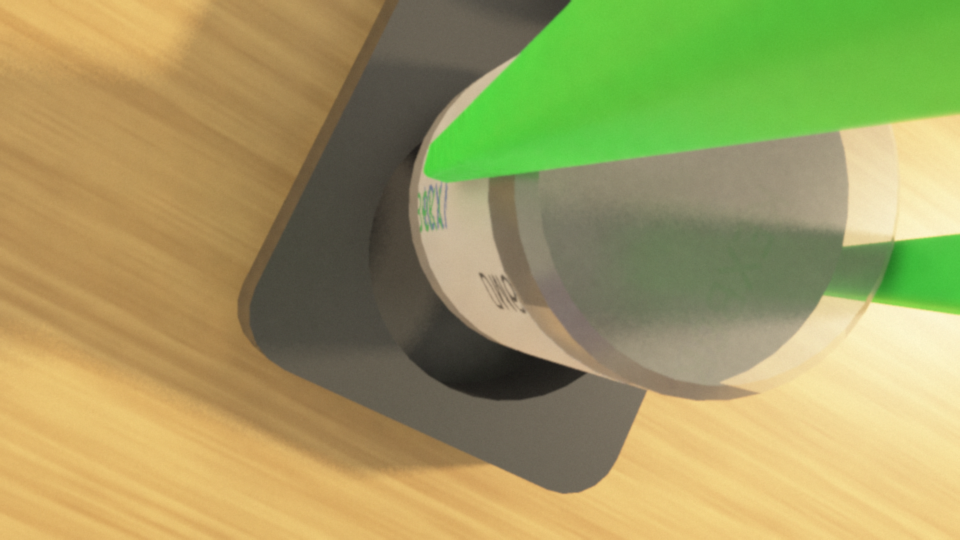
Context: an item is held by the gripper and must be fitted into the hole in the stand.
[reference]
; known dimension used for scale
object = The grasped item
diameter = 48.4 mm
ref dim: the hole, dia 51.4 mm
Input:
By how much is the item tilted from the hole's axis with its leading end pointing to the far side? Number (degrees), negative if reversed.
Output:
2
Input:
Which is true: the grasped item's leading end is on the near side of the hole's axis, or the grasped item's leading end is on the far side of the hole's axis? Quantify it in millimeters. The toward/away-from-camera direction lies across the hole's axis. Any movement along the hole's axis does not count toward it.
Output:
Far side, 3.5 mm
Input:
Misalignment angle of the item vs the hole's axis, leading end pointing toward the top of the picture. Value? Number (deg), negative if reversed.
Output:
1
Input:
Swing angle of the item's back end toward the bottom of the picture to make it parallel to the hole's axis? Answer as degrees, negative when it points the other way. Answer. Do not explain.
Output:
-1
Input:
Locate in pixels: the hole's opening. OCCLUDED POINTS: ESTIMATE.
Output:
[511, 256]
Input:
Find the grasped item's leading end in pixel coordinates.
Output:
[547, 208]
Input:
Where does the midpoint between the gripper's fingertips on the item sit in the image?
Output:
[616, 220]
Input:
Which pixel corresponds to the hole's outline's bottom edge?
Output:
[526, 399]
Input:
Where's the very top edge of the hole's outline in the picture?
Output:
[496, 111]
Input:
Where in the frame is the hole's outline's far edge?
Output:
[641, 241]
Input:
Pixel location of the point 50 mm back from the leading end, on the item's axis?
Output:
[688, 190]
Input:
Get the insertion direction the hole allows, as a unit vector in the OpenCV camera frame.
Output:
[-0.30, 0.00, 0.95]
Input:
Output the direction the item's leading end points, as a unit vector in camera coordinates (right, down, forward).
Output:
[-0.27, -0.02, 0.96]
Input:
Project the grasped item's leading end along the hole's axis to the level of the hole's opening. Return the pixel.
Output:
[525, 211]
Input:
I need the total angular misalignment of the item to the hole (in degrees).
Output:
2°
